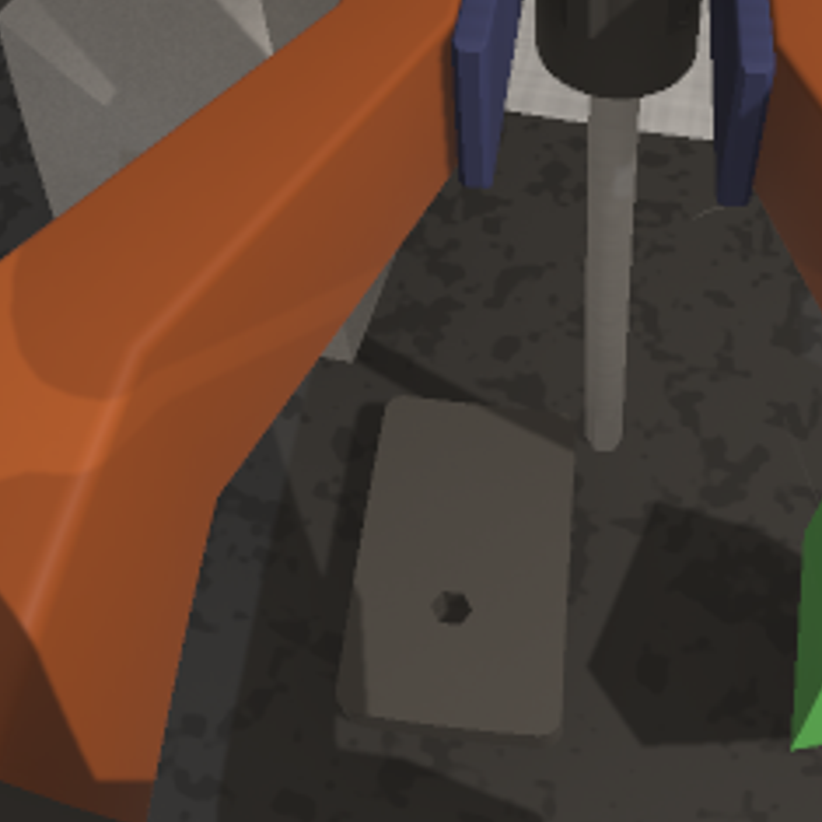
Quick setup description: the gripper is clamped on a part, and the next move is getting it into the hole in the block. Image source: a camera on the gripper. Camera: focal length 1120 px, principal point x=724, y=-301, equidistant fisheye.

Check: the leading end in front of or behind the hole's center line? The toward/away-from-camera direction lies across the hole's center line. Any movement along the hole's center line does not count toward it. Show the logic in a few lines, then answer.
Leading end at x=604, y=439, hole at x=451, y=608
Gap along the axis ≈ 3.6 mm
Pushed straight in, it lands at x=603, y=450
Its miss has a component of 156.6 px away from the viewer
Scale that way ≈ 6.68 px/mm
Offset = 156.6 / 6.68 = 23.4 mm
So: Behind

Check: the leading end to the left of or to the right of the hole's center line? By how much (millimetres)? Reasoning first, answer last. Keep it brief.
Leading end at x=604, y=439, hole at x=451, y=608
Gap along the axis ≈ 3.6 mm
Pushed straight in, it lands at x=603, y=450
Its miss has a component of 161.1 px to the right
Scale that way ≈ 7.92 px/mm
Offset = 161.1 / 7.92 = 20.3 mm
So: Right, 20.3 mm

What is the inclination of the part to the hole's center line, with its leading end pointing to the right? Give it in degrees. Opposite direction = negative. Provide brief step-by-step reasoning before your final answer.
Leading end at x=604, y=439
50 mm back along its center line: x=610, y=217
If it were straight, that would be at x=620, y=210
The difference has a component of 11.4 px to the left
At about 10.04 px/mm, that's 11.4 / 10.04 = 1.1 mm
Its upper end leans asin(1.1 / 50) = 1° that way, so its leading end points to the right
So: 1
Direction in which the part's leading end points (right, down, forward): [-0.09, 0.90, 0.42]
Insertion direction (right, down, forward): [-0.11, 0.91, 0.40]
